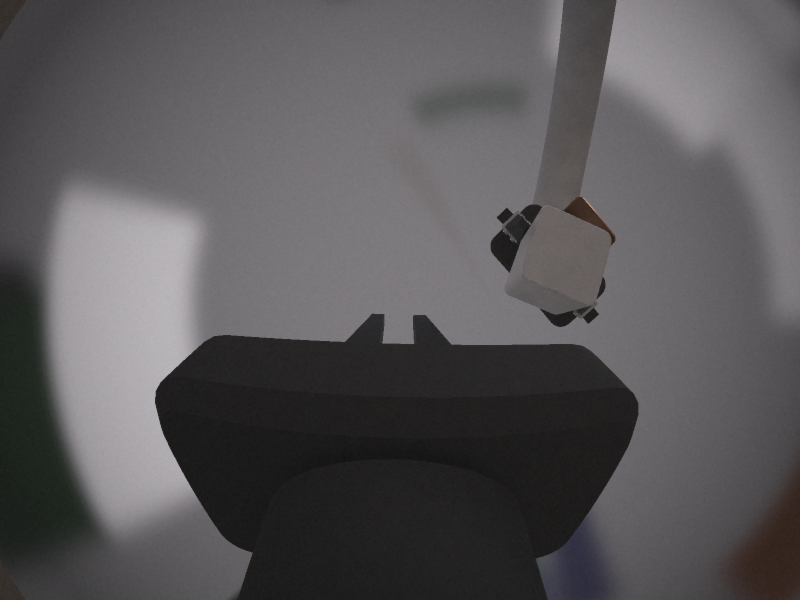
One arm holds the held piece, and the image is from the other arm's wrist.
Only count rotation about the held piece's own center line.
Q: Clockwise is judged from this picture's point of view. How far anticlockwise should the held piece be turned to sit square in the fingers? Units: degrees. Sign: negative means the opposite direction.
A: -28

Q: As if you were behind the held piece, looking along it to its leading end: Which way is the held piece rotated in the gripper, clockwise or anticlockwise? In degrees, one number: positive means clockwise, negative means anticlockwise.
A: +28

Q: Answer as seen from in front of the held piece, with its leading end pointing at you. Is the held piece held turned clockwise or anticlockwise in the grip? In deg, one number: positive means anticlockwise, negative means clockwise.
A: +28

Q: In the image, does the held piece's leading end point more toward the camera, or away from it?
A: toward
